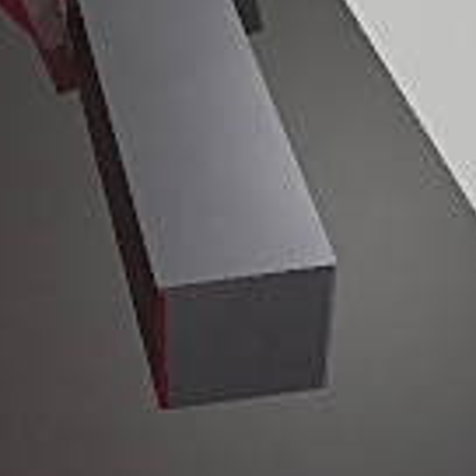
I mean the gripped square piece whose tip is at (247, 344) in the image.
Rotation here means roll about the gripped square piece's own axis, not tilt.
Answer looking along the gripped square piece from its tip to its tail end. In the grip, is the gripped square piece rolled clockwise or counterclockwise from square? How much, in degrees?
Clockwise, 11 degrees

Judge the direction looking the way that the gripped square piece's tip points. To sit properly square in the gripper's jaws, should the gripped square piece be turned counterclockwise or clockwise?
Clockwise

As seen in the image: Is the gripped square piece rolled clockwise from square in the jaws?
Yes

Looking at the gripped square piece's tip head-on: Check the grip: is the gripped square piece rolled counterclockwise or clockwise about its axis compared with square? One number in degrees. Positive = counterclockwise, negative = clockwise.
-11
